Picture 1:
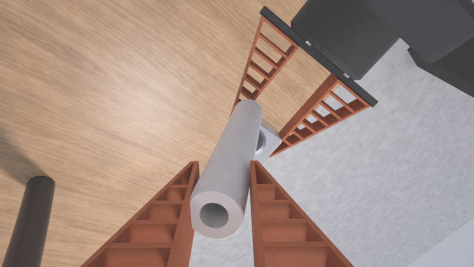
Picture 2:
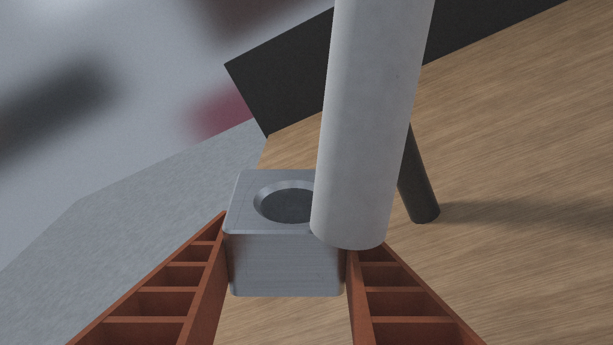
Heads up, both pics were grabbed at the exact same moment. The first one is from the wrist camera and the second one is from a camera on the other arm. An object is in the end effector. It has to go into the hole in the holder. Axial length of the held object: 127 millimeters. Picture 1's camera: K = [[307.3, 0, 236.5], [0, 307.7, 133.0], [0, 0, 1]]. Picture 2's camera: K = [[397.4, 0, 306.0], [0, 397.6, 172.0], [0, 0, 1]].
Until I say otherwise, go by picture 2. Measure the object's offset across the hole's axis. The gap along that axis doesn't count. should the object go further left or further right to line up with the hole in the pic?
further left

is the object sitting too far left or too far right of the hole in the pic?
too far right

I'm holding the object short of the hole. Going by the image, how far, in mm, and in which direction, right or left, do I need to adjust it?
16.0 mm, left

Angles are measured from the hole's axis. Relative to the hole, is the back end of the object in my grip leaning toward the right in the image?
Yes

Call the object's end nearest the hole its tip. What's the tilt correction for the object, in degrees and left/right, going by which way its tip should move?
5° right

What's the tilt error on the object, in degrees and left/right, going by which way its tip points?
5° left

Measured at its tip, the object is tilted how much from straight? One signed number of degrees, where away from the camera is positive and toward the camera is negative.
-5°

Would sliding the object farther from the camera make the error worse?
No
